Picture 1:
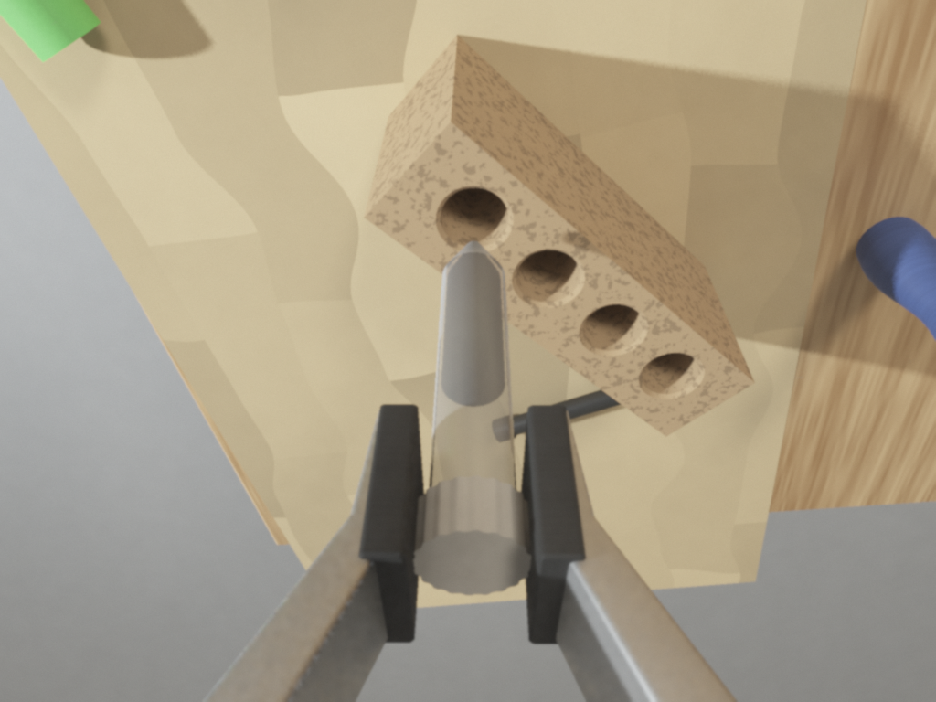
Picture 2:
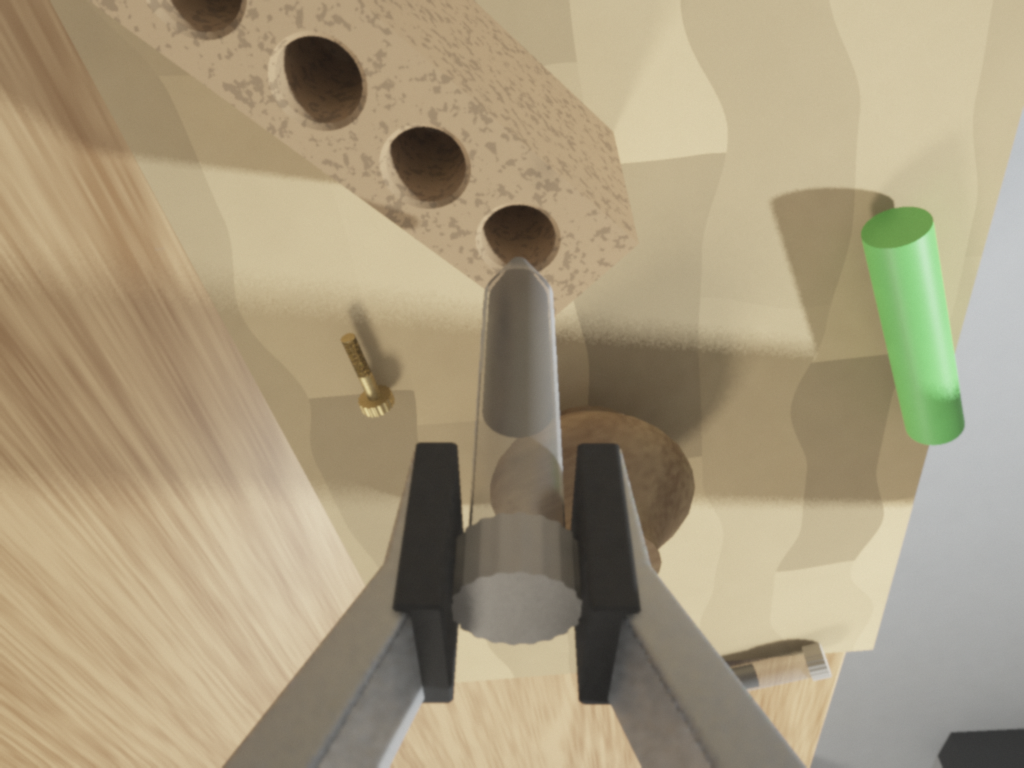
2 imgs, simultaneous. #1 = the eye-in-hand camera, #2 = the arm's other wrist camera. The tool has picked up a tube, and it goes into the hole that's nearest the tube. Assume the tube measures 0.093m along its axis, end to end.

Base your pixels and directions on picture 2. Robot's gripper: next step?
It's lined up and straight, so guide it straight in.

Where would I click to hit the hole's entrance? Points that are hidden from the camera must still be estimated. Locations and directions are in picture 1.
[474, 220]

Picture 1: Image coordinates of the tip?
[474, 247]

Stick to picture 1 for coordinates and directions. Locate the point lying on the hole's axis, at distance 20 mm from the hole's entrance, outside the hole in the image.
[474, 261]

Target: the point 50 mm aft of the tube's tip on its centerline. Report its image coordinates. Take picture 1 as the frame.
[473, 379]

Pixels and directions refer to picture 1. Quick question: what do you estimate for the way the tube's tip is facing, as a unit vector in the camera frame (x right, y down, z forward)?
[0.01, -0.66, 0.75]

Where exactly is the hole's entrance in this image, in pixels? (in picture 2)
[518, 240]

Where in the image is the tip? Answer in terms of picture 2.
[518, 263]

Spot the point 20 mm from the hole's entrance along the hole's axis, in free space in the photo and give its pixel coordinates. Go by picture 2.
[518, 285]

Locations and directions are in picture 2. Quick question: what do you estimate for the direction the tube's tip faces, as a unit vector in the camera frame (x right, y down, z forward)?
[0.01, -0.66, 0.75]

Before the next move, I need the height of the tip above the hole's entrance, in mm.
12.0 mm

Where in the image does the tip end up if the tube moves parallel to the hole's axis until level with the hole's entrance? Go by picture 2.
[518, 237]

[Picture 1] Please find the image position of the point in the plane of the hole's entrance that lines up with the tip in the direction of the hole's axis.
[474, 223]
